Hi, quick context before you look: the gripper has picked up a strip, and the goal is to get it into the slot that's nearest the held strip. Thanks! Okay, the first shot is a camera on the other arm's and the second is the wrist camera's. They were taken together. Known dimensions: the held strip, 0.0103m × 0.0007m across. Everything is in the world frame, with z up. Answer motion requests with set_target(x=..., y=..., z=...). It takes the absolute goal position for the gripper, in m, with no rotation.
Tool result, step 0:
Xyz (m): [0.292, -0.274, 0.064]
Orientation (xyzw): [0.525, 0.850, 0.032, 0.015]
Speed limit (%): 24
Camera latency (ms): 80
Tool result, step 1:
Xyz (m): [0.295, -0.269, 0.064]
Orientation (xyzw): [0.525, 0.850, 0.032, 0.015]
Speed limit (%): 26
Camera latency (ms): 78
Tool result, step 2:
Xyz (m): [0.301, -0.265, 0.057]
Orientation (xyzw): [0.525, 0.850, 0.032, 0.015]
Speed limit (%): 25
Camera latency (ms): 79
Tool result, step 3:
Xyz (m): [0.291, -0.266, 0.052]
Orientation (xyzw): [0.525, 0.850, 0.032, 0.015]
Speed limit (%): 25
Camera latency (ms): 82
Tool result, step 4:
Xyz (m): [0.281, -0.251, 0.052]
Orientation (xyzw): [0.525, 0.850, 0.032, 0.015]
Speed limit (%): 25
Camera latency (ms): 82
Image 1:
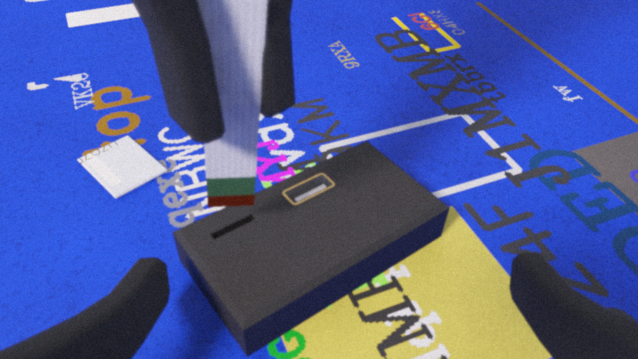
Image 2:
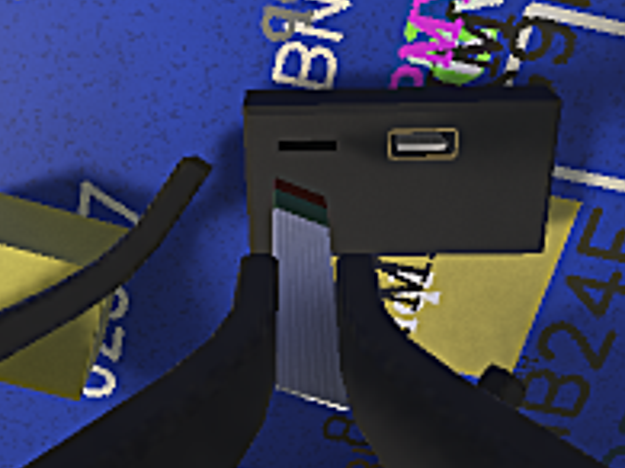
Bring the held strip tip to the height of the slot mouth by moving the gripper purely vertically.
set_target(x=0.281, y=-0.251, z=0.040)
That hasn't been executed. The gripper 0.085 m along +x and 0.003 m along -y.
set_target(x=0.366, y=-0.254, z=0.052)
